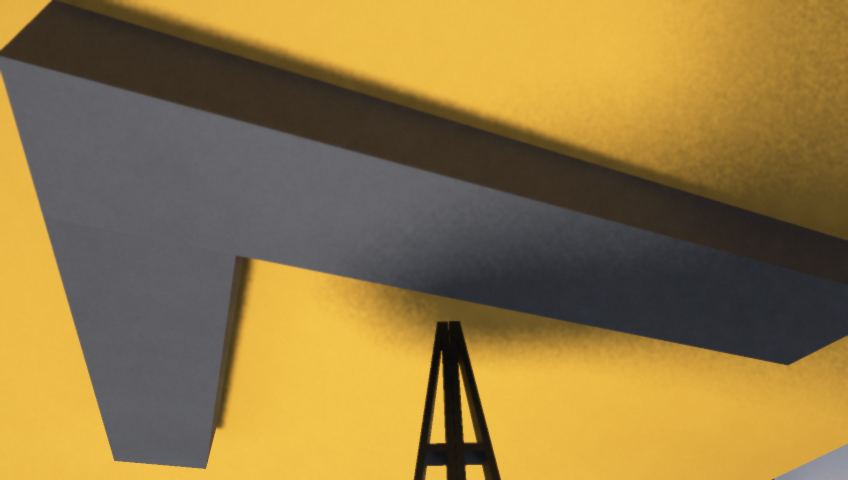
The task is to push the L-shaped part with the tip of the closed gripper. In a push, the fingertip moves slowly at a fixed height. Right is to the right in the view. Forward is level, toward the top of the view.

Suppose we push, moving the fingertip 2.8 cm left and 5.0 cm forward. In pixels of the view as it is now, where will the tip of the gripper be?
(281, 167)

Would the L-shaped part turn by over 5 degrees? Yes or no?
Yes

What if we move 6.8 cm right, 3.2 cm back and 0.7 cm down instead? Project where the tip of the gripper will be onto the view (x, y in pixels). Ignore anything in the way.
(674, 360)

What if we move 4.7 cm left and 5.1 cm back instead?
(291, 414)

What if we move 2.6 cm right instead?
(559, 327)

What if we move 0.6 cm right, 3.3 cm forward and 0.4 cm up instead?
(486, 252)
